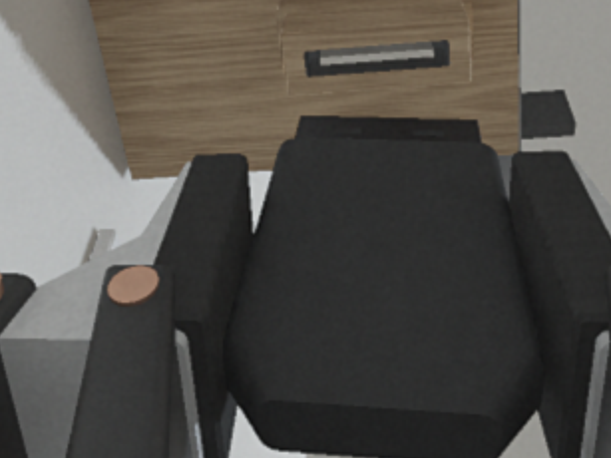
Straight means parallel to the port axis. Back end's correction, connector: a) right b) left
a
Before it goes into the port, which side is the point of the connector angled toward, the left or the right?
It's angled toward the right.
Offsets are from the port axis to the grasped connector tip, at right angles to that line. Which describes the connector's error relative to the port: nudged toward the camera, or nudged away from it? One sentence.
It's nudged toward the camera.
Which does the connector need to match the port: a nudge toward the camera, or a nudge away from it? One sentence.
It needs a nudge away from the camera.
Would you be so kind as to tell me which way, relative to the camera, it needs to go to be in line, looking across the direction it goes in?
Away from the camera
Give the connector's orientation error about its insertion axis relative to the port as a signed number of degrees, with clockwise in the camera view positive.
4°
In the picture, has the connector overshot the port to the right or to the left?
It has overshot to the right.
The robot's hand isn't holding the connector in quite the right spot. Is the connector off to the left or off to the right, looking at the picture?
It's off to the right.
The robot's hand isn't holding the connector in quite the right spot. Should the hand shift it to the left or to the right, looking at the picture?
It should shift it to the left.
